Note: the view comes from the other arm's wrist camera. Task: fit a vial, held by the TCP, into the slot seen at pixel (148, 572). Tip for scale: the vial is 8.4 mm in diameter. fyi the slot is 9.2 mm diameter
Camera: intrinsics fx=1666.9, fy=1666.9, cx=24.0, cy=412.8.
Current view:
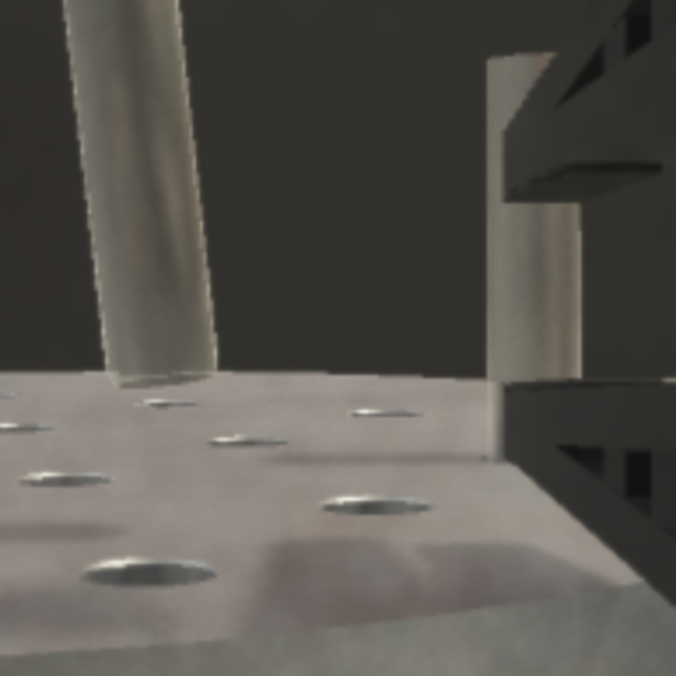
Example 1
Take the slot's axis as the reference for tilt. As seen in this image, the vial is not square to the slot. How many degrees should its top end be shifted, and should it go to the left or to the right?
5 degrees, to the right
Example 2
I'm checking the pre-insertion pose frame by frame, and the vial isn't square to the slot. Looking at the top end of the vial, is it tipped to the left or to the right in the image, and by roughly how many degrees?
To the left, about 5°
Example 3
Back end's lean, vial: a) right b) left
b
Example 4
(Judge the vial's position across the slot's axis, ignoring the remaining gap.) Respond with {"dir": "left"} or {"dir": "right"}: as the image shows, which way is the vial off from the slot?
{"dir": "right"}
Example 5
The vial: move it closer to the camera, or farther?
Closer
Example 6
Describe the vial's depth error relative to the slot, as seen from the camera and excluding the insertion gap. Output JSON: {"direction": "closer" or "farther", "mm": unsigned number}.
{"direction": "farther", "mm": 15.5}
